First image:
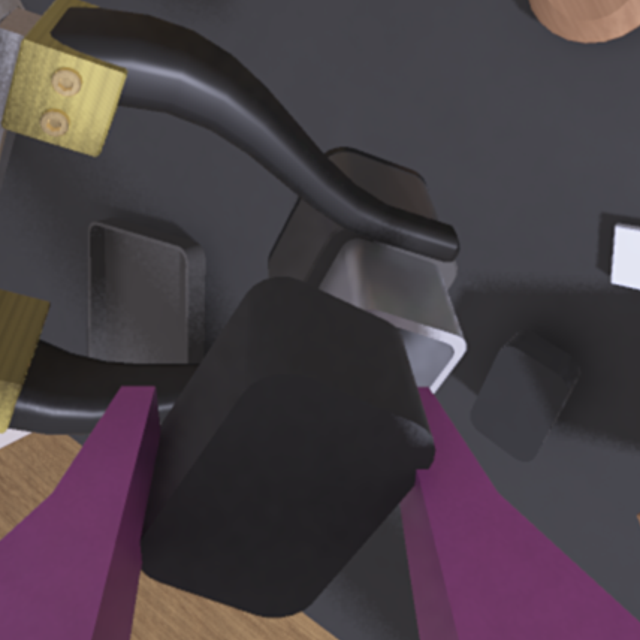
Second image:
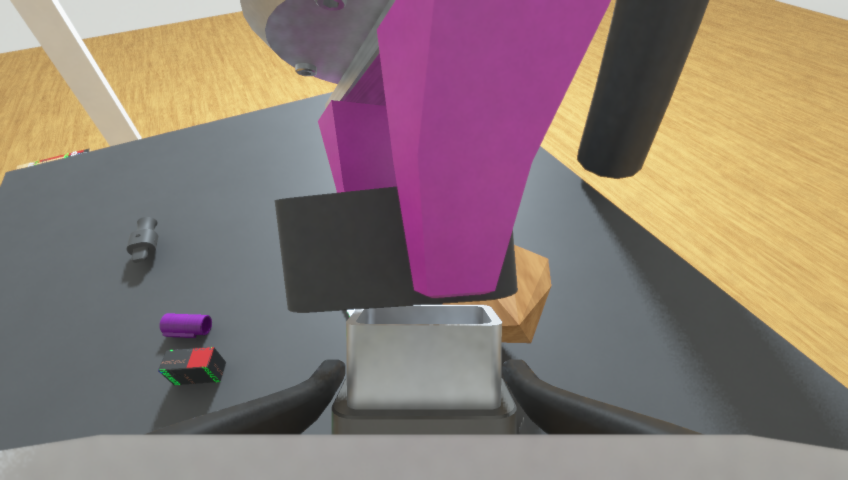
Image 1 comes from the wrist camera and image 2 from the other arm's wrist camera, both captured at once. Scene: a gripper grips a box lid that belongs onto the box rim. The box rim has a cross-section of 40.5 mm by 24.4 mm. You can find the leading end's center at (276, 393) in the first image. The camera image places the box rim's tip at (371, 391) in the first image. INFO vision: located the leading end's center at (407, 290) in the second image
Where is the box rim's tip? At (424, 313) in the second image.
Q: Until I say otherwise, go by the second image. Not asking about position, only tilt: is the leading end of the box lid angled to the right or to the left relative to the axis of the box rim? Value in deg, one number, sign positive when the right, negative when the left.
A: 6

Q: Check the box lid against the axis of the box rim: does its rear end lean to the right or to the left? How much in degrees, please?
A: Left, 6°

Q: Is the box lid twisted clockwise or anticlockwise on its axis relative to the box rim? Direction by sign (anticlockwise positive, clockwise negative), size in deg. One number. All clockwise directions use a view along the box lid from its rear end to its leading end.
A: -7

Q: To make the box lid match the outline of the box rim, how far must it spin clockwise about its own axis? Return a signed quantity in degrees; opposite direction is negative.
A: -7

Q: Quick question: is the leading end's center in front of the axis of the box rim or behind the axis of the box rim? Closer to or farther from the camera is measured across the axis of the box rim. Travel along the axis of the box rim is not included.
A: In front

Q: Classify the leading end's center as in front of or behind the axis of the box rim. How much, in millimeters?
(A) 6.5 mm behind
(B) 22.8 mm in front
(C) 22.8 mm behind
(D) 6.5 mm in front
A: B

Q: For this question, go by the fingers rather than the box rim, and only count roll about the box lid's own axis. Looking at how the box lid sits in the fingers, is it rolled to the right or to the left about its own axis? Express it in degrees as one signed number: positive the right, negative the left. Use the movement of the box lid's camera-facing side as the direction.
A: -29

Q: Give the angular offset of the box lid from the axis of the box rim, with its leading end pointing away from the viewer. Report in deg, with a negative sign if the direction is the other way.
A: 1
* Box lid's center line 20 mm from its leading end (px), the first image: (279, 493)
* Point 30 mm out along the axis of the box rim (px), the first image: (396, 544)
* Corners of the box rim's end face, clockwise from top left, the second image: (358, 304), (489, 304), (504, 325), (343, 325)
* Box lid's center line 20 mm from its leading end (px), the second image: (398, 201)
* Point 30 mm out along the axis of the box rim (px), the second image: (424, 207)
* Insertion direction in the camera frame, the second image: [0.00, 1.00, 0.05]
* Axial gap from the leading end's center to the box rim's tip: 10.7 mm
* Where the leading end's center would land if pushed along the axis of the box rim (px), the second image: (407, 337)
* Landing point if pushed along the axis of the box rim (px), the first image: (276, 347)

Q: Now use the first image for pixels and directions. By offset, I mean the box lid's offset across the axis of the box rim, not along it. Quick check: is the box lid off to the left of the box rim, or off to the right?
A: It's off to the left.
